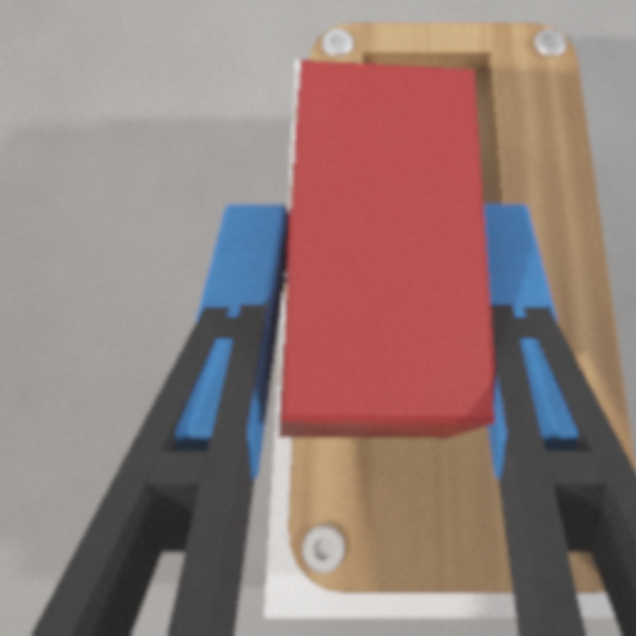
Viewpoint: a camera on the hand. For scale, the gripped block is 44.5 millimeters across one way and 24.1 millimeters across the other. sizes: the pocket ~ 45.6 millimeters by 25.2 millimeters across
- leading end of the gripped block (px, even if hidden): [363, 280]
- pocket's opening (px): [430, 161]
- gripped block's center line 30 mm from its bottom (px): [389, 222]
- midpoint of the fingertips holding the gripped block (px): [376, 224]
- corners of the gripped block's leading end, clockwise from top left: [297, 147], [431, 153], [441, 434], [282, 432]
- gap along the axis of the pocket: 10.5 mm
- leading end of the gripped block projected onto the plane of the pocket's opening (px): [364, 295]
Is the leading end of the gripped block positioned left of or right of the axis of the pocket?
left
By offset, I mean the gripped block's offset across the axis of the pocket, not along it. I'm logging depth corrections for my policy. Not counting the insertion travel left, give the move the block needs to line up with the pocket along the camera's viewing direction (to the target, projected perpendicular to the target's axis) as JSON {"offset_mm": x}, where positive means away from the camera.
{"offset_mm": 24.8}
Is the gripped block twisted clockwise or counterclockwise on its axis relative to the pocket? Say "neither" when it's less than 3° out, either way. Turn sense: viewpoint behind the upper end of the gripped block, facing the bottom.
neither
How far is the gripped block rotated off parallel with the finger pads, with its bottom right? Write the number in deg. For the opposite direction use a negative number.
-7
